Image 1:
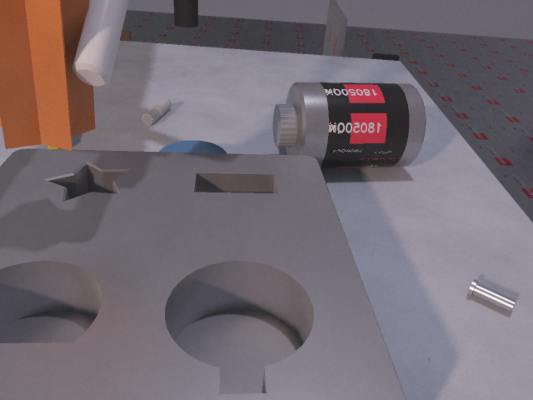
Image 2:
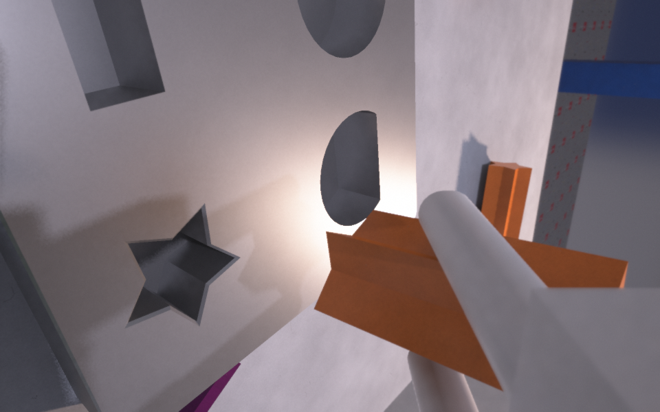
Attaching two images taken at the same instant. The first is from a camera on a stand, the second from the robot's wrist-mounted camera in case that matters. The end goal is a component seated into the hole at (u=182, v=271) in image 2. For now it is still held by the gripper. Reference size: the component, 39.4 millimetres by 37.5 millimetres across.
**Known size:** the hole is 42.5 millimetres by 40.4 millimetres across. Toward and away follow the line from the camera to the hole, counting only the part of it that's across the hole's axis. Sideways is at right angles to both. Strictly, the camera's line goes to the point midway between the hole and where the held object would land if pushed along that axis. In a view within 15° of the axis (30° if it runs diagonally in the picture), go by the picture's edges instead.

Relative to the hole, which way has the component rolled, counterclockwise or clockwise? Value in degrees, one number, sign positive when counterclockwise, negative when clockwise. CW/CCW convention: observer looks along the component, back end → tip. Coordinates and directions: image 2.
-9

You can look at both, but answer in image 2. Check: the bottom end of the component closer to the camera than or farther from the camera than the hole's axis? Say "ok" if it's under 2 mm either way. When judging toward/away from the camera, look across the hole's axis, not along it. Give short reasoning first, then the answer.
Image 2: tip at (353,266), hole at (182,271)
Image 1: tip at (45,133), hole at (89,180)
Let g be the gap along the axis, d the offset away from image 2's camera, and s the offset downward in image 2
s ≈ -25.8 mm
In image 2 it looks 45.3 mm out along the axis: 0.62 g + 0.77 d + 0.1 s = 45.3
In image 1 it looks 22.4 mm out along the axis: 0.88 g - 0.18 d + 0.43 s = 22.4
Solving: g = 43.6 mm, d = 27.1 mm
Final answer: Farther

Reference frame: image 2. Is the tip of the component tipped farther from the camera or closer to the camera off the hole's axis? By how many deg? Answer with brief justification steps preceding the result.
Tip at (353,266)
30 mm back along its center line: (434,292)
If it were straight, that would be at (434,299)
The difference has a component of 2.5 px closer to the camera
At about 1.38 px/mm, that's 2.5 / 1.38 = 1.8 mm
Its back end leans asin(1.8 / 30) = 3° that way, so its tip points farther from the camera
Final answer: Farther, 3°

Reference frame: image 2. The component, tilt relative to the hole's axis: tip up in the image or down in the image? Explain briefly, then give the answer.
Tip at (353,266)
30 mm back along its center line: (434,292)
If it were straight, that would be at (434,299)
The difference has a component of 5.5 px up in the image
At about 3.45 px/mm, that's 5.5 / 3.45 = 1.6 mm
Its back end leans asin(1.6 / 30) = 3° that way, so its tip points down in the image
Final answer: Down
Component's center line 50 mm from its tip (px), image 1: (32,10)
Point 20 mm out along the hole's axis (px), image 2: (218,292)
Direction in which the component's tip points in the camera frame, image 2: [-0.74, -0.16, 0.65]
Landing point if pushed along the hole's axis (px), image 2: (265,231)
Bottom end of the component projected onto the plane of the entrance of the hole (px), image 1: (62,217)
